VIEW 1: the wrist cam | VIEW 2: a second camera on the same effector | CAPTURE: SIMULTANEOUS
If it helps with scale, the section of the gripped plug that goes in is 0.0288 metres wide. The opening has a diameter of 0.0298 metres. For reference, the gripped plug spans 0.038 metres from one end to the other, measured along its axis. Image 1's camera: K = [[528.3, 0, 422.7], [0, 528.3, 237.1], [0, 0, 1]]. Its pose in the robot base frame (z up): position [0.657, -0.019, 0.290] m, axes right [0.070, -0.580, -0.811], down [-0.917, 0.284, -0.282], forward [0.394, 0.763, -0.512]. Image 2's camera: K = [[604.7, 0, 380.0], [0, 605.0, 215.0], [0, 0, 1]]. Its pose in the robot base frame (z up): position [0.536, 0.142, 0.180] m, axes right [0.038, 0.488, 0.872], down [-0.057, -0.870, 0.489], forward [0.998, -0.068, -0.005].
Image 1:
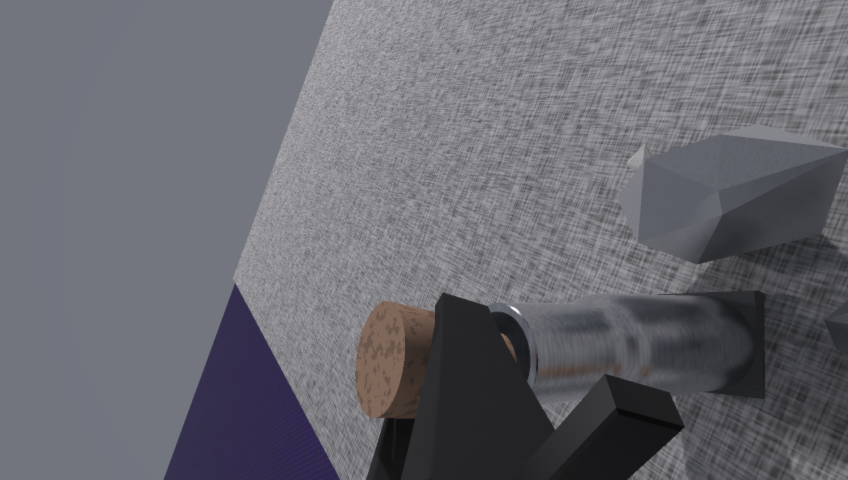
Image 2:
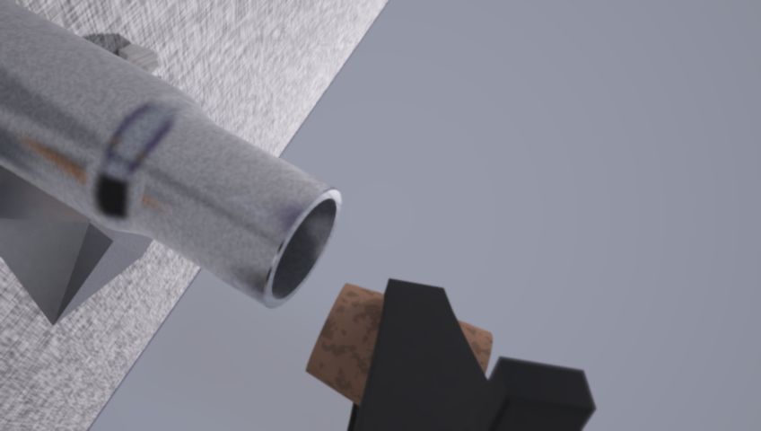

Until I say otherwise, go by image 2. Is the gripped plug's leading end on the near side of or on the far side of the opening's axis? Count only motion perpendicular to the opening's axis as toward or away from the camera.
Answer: Near side

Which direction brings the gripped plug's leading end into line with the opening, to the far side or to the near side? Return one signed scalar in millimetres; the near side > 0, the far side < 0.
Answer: -2.2
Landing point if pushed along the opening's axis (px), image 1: [528, 367]
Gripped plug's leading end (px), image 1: [491, 371]
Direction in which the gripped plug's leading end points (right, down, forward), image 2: [-0.91, -0.41, 0.06]
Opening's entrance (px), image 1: [498, 355]
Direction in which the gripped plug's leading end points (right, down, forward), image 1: [0.87, 0.21, 0.45]
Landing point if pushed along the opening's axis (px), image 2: [275, 295]
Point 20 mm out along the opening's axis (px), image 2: [371, 286]
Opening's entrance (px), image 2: [305, 249]
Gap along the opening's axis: 15.5 mm
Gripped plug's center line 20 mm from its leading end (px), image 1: [434, 364]
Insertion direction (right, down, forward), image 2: [-0.86, -0.46, 0.22]

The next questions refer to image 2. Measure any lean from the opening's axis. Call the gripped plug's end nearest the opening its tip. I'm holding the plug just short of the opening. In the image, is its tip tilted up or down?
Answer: Down

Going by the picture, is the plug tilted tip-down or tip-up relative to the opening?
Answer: tip-down
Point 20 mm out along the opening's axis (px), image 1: [451, 358]
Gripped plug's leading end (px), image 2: [326, 326]

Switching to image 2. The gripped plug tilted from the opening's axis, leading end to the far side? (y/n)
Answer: No

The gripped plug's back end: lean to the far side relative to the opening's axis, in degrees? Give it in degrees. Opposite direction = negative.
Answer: 8
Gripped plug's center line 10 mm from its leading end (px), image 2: [363, 343]

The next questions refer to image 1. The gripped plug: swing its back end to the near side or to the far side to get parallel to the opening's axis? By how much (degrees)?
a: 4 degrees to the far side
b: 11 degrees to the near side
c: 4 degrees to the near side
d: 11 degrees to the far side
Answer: c
